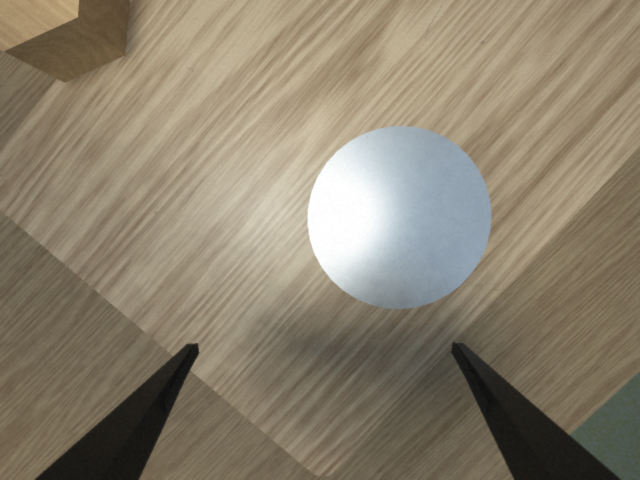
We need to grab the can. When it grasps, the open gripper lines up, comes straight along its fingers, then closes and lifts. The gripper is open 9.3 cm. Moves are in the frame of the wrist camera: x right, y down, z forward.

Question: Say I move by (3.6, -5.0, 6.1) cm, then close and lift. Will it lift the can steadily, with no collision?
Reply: Yes.
